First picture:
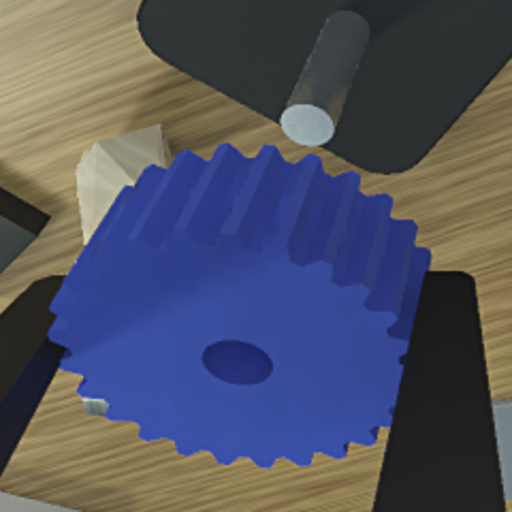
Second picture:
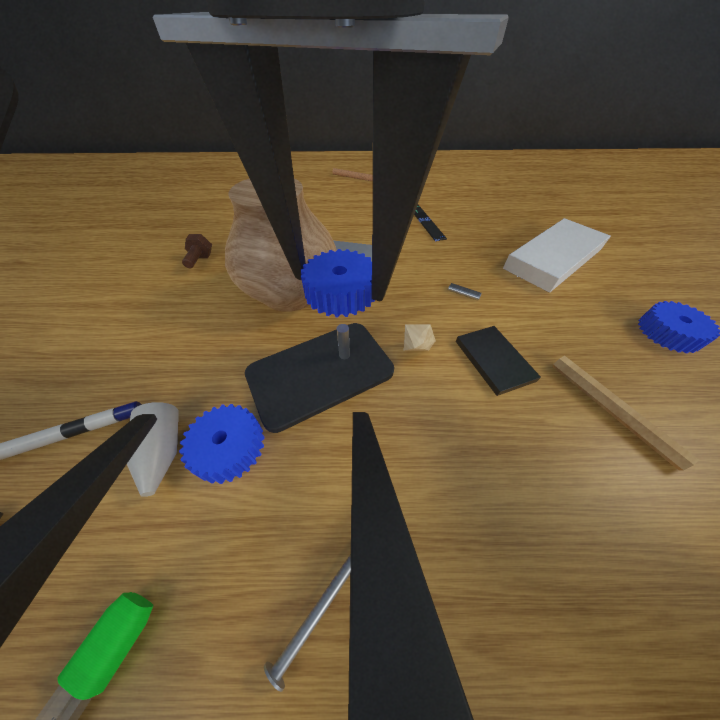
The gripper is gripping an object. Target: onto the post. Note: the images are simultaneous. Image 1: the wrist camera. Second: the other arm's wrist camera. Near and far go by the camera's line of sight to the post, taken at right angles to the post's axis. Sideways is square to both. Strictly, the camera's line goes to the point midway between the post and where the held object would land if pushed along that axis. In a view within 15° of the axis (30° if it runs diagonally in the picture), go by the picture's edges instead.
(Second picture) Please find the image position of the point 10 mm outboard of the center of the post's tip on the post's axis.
[341, 317]
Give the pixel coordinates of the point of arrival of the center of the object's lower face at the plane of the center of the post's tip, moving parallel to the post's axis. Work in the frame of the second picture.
[343, 323]
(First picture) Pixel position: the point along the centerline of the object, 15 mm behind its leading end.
[239, 357]
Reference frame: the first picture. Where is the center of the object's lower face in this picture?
[273, 269]
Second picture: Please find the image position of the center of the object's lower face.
[341, 292]
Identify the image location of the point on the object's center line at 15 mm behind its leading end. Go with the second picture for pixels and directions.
[339, 271]
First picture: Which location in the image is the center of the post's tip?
[307, 125]
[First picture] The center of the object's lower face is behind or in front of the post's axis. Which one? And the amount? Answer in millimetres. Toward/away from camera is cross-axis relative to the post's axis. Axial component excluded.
Behind, 3 mm
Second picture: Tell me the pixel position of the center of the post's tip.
[342, 328]
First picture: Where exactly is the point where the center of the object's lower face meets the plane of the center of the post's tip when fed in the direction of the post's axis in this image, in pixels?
[321, 146]
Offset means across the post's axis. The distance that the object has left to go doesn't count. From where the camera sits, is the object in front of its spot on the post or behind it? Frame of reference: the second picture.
behind
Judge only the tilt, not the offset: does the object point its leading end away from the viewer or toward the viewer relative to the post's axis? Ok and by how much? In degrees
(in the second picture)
0°
